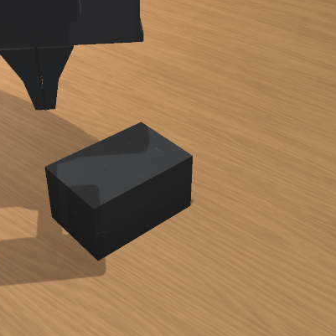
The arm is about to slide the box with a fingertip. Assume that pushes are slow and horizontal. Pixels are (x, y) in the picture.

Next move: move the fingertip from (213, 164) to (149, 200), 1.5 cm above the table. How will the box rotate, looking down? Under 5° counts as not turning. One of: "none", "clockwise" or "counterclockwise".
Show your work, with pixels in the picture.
In the picture, it goes mostly left.
The center of mass is at (121, 187). Projected to the push's height, it's at (121, 195).
The push's line passes below the center of mass.
Pushing left, below the center of mass, turns it clockwise.
Answer: clockwise
